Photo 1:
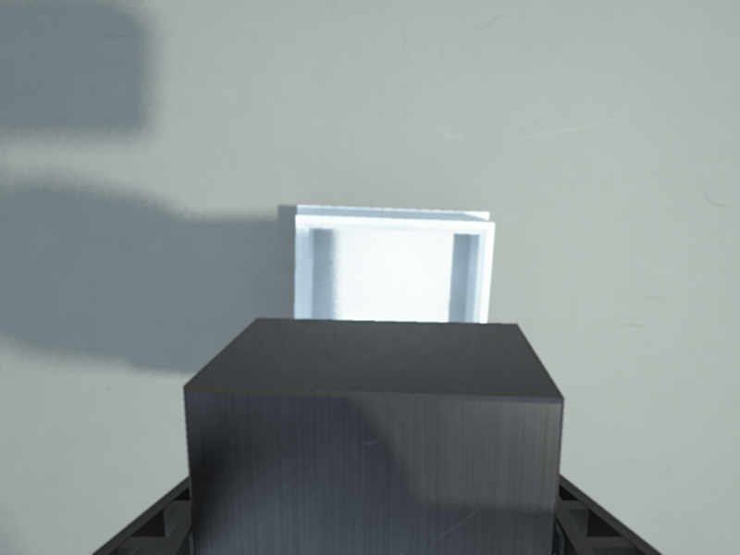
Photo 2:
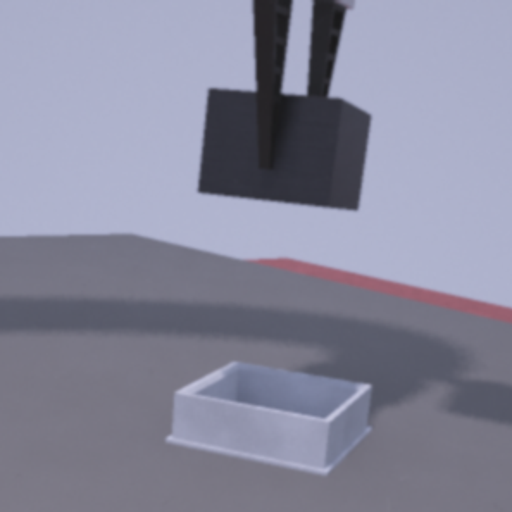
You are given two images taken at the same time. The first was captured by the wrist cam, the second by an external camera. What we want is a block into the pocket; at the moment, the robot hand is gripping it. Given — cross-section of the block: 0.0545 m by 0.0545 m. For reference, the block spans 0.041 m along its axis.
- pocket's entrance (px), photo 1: (390, 315)
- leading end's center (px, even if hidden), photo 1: (384, 440)
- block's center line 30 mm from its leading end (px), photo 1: (373, 522)
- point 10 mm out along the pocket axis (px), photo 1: (391, 322)
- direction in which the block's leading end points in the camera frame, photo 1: [0.08, -0.18, 0.98]
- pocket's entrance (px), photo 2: (277, 388)
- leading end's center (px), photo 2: (281, 202)
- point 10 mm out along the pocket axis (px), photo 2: (279, 366)
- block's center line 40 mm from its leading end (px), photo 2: (293, 103)
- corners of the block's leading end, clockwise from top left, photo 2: (199, 193), (241, 197), (356, 211), (327, 207)
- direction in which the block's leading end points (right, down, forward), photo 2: [-0.11, 0.97, 0.22]
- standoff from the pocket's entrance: 79 mm
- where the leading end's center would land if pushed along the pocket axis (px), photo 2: (264, 384)
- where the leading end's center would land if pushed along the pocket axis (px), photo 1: (378, 335)
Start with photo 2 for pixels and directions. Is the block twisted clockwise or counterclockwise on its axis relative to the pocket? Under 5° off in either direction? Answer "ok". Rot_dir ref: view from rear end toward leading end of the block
ok
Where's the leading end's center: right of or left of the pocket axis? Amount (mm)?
left, 6 mm
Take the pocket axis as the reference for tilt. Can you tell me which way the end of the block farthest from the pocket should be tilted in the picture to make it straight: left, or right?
Left
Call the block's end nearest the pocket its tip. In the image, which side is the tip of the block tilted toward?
Left
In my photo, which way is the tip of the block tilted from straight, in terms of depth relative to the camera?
Toward the camera
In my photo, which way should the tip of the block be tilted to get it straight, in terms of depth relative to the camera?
Away from the camera
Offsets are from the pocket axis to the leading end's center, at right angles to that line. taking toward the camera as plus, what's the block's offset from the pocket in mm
-6 mm
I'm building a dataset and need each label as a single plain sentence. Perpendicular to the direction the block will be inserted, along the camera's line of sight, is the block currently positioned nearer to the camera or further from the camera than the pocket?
It is positioned further from the camera.
